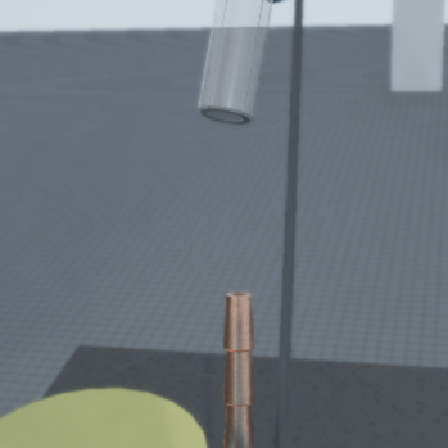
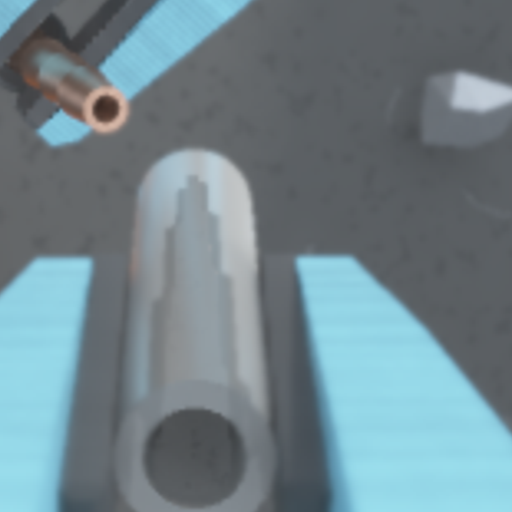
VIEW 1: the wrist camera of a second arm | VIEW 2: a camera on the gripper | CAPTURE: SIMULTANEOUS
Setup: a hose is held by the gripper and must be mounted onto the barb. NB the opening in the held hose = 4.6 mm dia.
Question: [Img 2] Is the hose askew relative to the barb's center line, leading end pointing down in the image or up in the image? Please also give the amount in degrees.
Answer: 3° up

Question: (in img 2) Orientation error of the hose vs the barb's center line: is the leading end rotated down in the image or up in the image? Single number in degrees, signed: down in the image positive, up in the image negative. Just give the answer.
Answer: -3

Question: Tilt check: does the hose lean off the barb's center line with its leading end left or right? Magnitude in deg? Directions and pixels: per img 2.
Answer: 15° right

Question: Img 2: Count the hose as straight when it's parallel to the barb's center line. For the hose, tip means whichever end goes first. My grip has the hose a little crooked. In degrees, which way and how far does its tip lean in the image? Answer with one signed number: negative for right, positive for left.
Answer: -15°

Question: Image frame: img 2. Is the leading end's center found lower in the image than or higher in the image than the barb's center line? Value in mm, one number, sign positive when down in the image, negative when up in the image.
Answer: 2.1

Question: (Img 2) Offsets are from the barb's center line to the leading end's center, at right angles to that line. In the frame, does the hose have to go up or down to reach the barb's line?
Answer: It has to go up in the frame.
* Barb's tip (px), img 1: (238, 294)
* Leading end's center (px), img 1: (225, 116)
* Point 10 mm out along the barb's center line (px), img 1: (238, 218)
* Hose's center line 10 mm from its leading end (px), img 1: (238, 40)
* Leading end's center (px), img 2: (193, 204)
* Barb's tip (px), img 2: (105, 109)
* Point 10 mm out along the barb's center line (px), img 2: (139, 134)
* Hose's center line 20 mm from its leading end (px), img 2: (194, 302)
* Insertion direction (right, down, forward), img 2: [-0.28, -0.06, 0.96]
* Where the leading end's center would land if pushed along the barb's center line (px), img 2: (110, 137)
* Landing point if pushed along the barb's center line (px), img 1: (225, 292)

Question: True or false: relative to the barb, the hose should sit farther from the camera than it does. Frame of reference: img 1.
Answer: False

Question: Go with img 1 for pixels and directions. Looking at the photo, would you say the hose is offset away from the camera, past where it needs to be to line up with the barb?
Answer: Yes

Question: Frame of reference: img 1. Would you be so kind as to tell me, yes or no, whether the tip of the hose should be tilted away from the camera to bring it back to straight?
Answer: Yes

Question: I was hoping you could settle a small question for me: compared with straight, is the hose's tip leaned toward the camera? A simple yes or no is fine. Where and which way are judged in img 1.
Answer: Yes

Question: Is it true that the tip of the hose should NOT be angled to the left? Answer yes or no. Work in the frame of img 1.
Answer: yes
